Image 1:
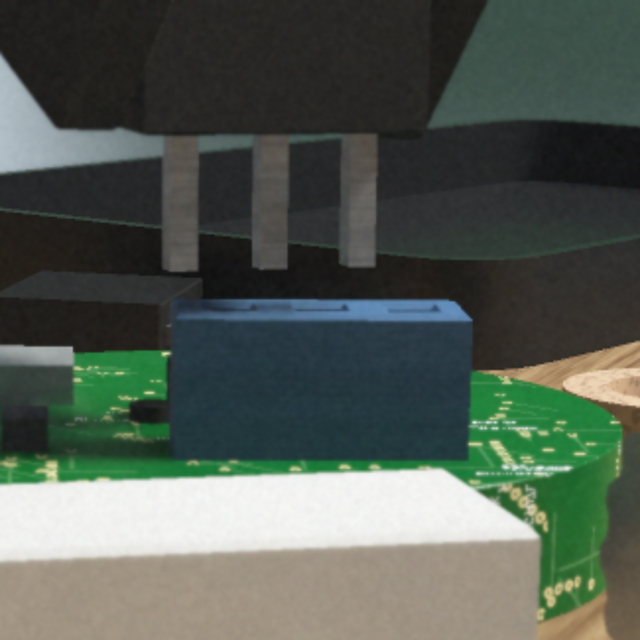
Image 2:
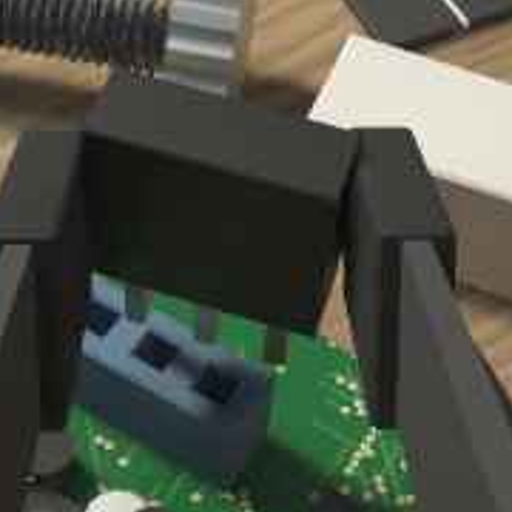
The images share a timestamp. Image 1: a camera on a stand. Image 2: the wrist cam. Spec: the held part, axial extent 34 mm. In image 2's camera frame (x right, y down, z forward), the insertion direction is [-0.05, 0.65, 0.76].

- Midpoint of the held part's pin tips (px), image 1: (269, 267)
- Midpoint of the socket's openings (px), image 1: (319, 307)
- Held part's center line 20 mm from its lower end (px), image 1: (272, 31)
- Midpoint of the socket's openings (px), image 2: (157, 349)
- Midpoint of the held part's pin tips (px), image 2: (206, 334)
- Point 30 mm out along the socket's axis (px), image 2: (165, 177)
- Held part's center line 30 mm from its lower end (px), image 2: (220, 159)
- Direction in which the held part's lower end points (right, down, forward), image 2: [-0.04, 0.64, 0.77]
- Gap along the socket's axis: 3.8 mm
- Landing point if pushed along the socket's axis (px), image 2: (204, 353)
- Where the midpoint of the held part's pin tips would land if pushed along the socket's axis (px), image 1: (268, 311)
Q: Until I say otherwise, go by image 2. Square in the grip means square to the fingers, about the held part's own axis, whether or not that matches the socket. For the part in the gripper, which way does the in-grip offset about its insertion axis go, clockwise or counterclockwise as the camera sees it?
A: clockwise
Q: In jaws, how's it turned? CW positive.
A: +18°
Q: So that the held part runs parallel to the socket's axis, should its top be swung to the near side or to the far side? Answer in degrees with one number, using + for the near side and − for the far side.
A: -1
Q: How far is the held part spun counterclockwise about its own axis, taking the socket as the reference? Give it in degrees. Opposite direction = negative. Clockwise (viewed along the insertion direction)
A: 14
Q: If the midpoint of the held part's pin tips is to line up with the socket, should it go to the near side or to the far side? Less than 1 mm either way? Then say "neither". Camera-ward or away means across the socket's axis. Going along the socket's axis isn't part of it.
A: neither
